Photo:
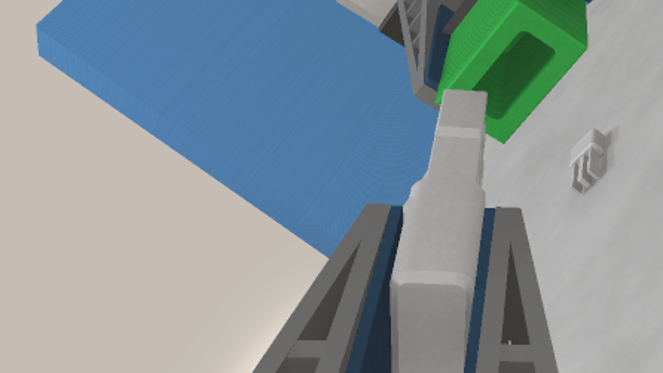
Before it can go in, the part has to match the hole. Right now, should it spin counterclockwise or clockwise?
clockwise
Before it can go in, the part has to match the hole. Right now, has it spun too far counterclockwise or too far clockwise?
counterclockwise
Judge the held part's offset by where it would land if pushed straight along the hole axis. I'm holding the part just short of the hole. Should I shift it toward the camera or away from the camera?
I should shift it toward the camera.
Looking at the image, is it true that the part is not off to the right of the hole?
Yes
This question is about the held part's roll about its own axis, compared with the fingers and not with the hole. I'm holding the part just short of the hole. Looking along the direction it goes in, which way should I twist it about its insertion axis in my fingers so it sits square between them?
Counterclockwise
